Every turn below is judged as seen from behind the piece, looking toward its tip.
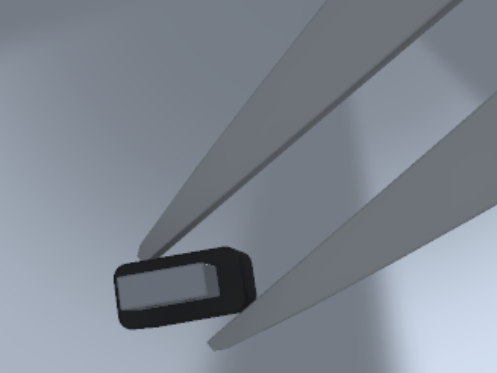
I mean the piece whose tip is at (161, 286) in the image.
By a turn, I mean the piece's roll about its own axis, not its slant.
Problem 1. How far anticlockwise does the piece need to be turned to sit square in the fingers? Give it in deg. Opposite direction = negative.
-31
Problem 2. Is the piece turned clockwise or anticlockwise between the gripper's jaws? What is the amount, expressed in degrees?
anticlockwise, 31°
